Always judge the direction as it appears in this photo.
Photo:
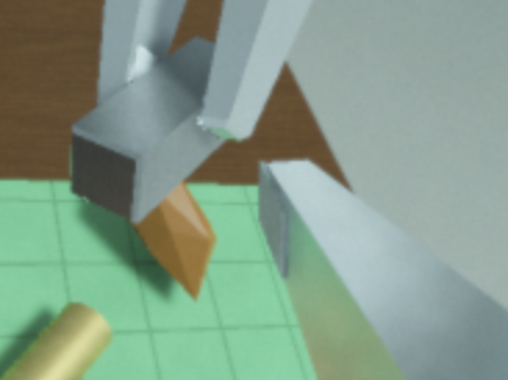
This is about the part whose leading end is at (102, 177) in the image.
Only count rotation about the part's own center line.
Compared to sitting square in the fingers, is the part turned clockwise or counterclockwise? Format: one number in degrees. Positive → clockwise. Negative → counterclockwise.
14.6
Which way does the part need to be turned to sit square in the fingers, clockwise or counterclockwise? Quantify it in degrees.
14.6 degrees counterclockwise
